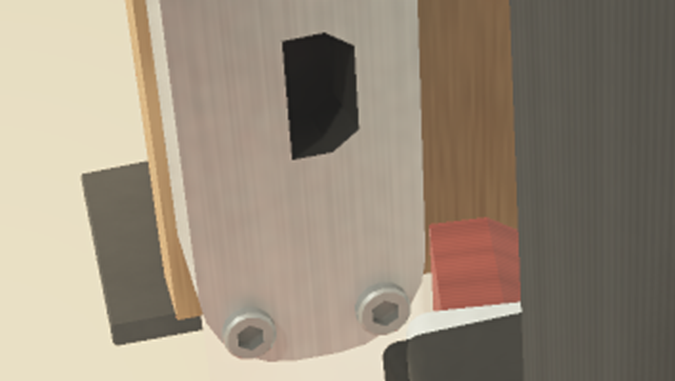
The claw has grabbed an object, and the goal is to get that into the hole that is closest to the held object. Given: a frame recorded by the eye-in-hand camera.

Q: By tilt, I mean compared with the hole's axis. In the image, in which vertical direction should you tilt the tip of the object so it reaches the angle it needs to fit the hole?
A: Down
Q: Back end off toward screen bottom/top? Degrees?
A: Toward screen bottom, 10°
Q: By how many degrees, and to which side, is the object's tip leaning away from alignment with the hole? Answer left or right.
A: 9 degrees, right
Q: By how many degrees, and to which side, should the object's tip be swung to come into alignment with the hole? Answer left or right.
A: 9 degrees, left
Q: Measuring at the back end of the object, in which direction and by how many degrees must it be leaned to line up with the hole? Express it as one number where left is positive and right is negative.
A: -9°
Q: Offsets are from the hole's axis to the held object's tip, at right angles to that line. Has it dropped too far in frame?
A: Yes
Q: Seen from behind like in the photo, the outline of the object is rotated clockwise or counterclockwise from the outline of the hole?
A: counterclockwise
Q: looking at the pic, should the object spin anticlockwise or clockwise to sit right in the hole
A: clockwise
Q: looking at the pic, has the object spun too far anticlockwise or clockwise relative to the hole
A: anticlockwise
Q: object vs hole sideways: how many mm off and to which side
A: 3.9 mm, right
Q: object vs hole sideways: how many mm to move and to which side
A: 3.9 mm, left
